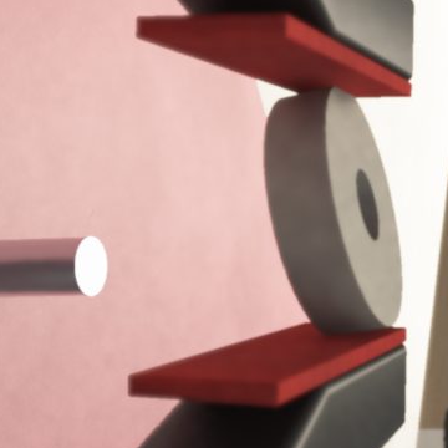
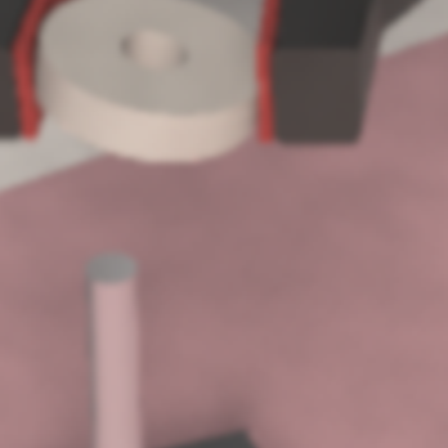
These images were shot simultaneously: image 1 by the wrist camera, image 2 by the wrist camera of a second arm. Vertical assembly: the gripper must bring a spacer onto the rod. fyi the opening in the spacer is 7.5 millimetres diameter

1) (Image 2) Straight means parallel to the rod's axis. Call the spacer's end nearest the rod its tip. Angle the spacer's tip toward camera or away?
toward
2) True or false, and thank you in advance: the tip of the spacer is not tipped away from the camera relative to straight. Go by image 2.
False
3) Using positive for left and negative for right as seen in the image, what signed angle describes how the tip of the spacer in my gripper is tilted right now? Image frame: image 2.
9.9°
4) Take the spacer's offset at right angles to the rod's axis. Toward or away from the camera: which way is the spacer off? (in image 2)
Toward the camera
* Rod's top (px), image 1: (91, 266)
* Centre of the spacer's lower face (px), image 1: (310, 217)
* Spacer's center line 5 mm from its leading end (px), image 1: (357, 207)
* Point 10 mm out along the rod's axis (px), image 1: (181, 263)
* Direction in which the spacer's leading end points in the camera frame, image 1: [-0.97, 0.21, 0.14]
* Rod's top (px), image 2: (111, 268)
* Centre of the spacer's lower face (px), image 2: (145, 97)
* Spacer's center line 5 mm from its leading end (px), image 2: (152, 59)
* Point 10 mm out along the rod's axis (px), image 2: (109, 198)
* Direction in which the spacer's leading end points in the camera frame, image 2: [-0.13, 0.82, 0.55]
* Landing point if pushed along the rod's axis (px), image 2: (148, 271)
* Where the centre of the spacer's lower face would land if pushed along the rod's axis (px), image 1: (90, 224)
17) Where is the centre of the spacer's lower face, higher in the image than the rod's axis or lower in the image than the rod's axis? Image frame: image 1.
Higher
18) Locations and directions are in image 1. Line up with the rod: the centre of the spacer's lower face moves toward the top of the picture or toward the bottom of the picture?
Down
